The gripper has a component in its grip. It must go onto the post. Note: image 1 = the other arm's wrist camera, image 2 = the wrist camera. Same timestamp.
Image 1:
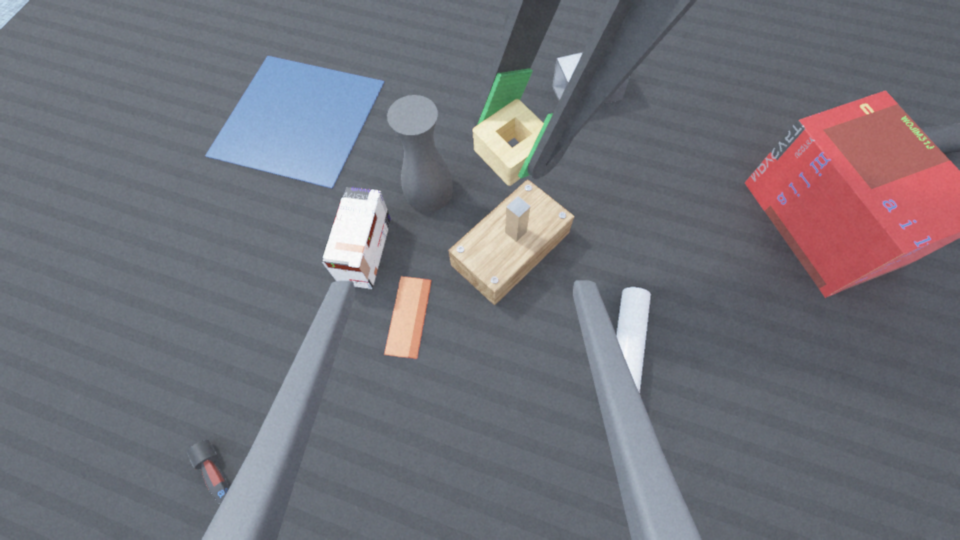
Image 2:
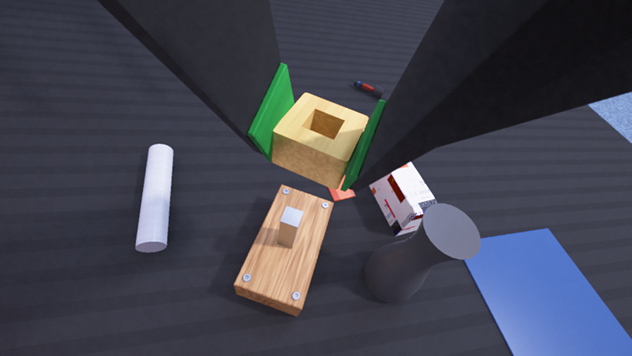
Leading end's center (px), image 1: (512, 152)

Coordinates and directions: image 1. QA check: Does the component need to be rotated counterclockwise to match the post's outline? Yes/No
Yes

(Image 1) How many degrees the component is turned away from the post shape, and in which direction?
7° clockwise

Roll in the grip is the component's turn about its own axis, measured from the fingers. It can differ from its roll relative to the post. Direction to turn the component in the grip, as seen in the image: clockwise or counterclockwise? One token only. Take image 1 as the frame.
counterclockwise

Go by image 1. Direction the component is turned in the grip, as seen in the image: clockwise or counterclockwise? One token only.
clockwise

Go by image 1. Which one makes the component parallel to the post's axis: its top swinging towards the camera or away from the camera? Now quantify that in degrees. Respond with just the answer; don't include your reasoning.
3° away
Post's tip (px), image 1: (518, 206)
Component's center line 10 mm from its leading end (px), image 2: (321, 135)
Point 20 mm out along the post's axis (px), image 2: (296, 197)
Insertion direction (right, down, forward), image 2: [-0.18, 0.59, 0.78]
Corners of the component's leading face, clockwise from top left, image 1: (473, 149), (516, 119), (552, 155), (509, 186)

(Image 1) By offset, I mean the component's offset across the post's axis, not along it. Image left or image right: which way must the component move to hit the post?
Image right

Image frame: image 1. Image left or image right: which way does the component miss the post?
Image left
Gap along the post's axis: 0.0512 m
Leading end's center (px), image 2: (316, 153)
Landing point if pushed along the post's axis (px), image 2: (300, 213)
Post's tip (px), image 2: (292, 216)
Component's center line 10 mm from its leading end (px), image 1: (513, 140)
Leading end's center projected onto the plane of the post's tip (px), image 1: (509, 206)
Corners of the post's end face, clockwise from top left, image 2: (286, 205), (303, 211), (297, 227), (280, 221)
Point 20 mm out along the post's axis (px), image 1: (520, 187)
